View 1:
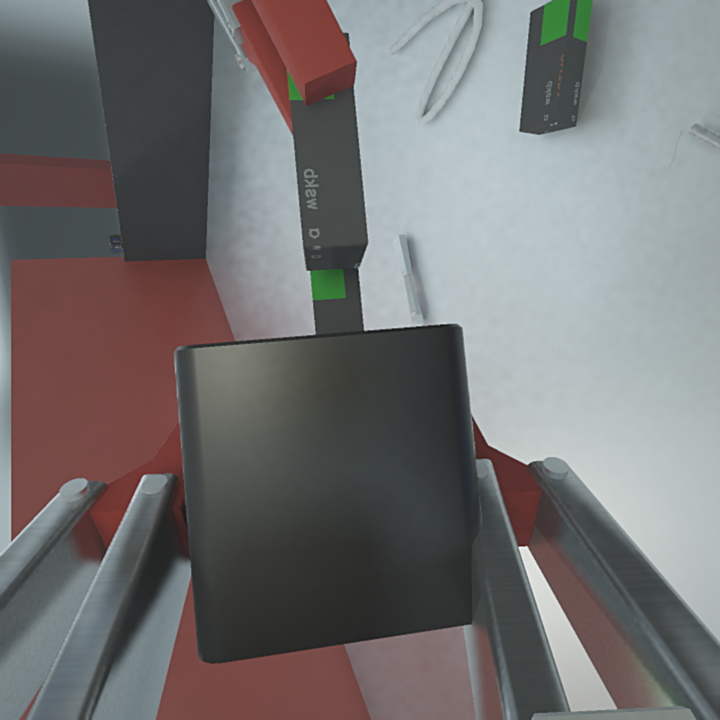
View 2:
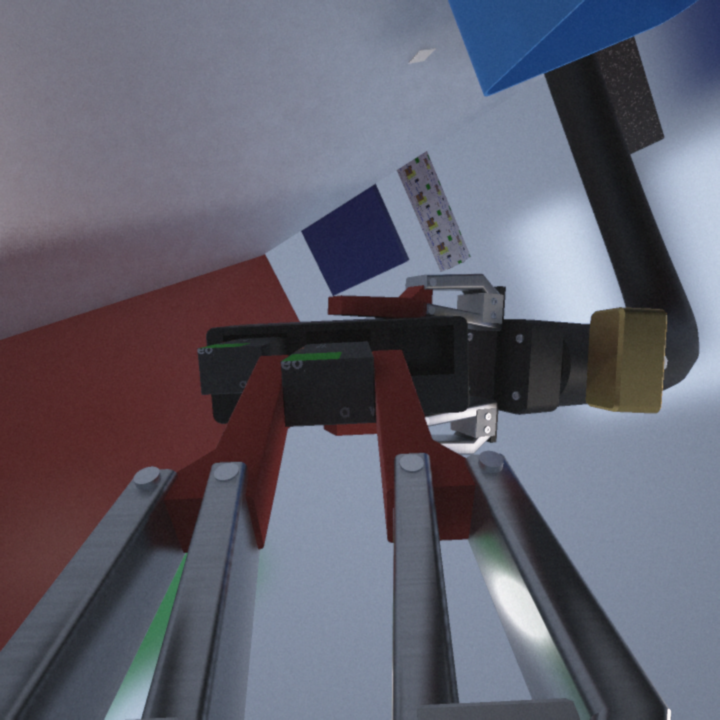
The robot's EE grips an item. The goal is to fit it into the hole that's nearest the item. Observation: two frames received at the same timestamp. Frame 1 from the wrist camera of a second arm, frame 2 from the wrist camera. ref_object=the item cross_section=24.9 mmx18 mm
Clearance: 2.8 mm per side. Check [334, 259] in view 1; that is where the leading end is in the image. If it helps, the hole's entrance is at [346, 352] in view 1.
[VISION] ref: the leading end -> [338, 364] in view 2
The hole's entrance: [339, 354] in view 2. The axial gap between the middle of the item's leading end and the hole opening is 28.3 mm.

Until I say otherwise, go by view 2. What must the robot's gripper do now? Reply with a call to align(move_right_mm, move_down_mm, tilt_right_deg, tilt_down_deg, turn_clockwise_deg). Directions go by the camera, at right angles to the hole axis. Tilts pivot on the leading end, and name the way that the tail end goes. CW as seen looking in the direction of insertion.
align(-0.8, -1.2, 0, 0, 0)
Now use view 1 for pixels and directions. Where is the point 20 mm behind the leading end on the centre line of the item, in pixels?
[328, 194]
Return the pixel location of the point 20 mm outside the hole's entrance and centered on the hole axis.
[340, 286]
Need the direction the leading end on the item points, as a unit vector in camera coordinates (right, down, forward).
[0.09, 1.00, -0.03]
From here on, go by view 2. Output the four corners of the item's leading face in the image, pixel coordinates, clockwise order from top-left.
[308, 345], [366, 342], [368, 383], [310, 386]
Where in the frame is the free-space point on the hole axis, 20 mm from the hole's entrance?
[337, 359]
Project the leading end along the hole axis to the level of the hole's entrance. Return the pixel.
[341, 357]
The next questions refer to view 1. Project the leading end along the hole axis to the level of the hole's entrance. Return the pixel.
[343, 352]
